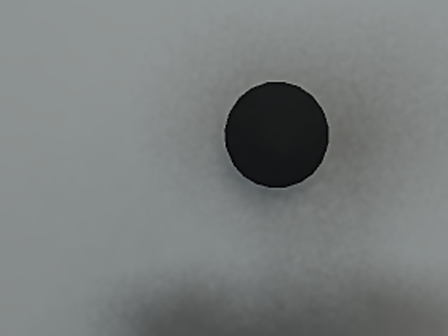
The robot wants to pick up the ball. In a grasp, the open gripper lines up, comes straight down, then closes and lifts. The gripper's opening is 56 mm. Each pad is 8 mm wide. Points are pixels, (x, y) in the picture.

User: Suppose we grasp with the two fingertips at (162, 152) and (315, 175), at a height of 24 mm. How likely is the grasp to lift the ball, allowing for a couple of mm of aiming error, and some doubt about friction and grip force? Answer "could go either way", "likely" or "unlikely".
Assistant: could go either way
